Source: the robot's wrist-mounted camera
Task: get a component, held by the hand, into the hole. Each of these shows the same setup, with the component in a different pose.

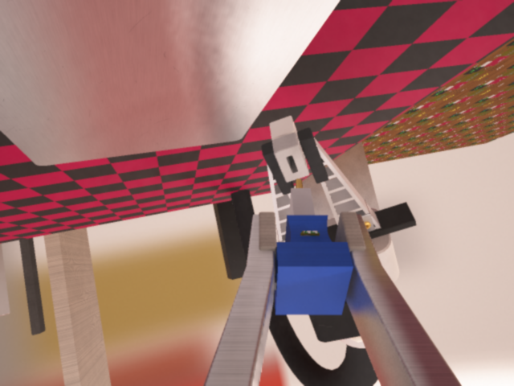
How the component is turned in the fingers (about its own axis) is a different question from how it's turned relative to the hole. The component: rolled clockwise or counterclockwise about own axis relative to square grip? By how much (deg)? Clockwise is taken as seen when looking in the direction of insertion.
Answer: 0°
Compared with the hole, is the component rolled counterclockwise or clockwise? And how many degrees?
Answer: 21° clockwise
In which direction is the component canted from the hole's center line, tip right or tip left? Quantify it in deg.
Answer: 3° right
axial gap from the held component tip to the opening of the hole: 11 mm

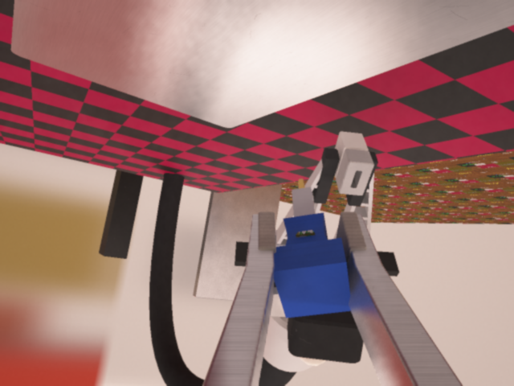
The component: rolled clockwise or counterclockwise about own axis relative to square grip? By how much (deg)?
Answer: 13° counterclockwise
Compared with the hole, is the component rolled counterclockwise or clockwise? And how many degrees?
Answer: 19° counterclockwise
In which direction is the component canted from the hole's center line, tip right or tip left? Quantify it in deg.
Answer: 1° right
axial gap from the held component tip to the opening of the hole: 7 mm

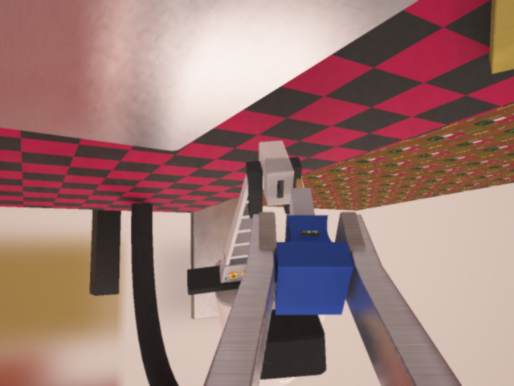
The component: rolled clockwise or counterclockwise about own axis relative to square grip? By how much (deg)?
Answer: 0°
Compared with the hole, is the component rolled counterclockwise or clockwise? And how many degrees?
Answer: 0°
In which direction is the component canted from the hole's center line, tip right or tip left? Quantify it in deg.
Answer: 8° right
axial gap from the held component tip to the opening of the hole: 0 mm

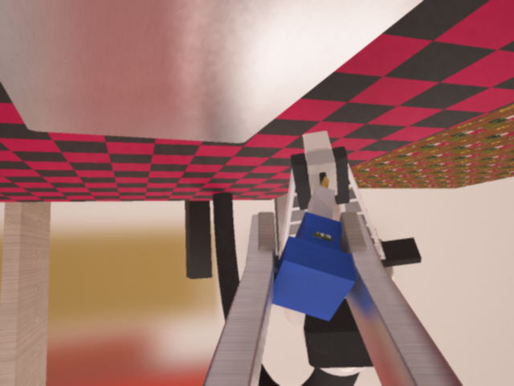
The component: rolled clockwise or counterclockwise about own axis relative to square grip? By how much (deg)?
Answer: 11° clockwise
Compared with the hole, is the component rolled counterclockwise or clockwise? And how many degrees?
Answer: 22° clockwise
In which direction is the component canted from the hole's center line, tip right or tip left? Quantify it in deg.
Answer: 13° right
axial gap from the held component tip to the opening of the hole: 1 mm

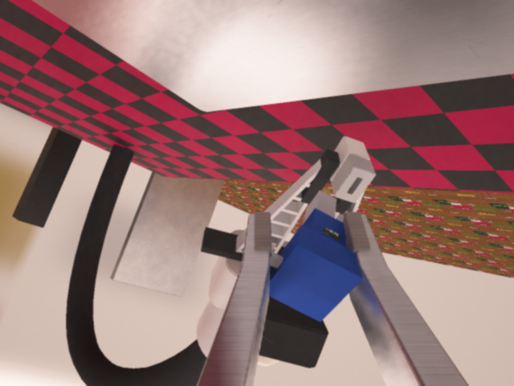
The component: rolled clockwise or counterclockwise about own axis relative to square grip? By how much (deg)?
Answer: 25° clockwise
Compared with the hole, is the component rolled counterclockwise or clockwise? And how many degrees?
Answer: 3° clockwise
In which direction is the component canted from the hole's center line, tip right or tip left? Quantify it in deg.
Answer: 10° right
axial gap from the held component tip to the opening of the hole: 6 mm

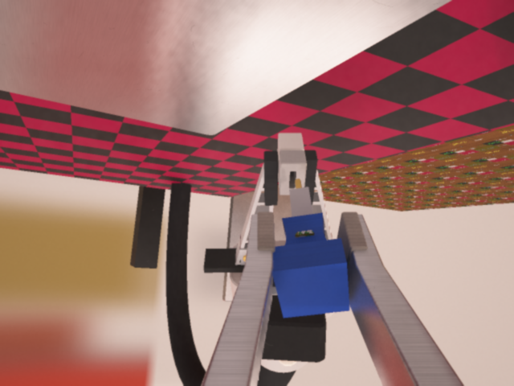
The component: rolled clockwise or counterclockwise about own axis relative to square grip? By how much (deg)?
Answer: 11° counterclockwise
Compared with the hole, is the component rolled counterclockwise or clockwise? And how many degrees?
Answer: 11° counterclockwise
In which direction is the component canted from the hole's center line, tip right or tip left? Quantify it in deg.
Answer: 0°
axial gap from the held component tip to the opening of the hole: 7 mm

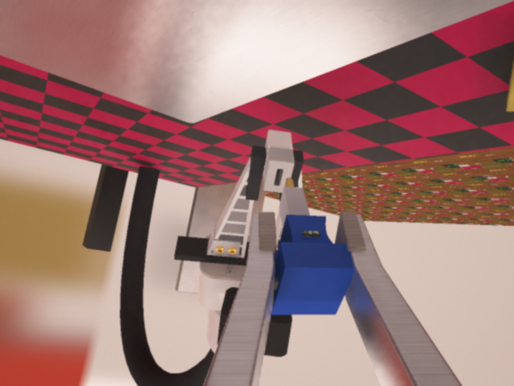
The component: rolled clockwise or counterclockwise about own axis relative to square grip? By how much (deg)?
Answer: 8° clockwise
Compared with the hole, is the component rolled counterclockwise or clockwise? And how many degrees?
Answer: 1° counterclockwise
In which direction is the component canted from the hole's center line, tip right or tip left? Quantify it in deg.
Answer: 5° left
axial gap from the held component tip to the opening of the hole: 11 mm

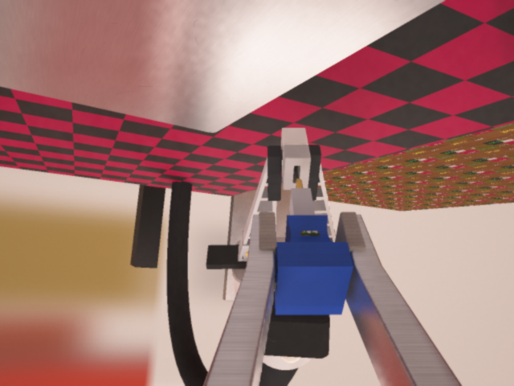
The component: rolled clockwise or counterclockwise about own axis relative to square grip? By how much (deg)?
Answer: 0°
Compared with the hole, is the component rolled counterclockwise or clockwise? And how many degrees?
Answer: 0°
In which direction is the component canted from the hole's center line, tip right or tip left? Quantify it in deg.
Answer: 0°
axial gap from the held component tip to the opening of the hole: 8 mm
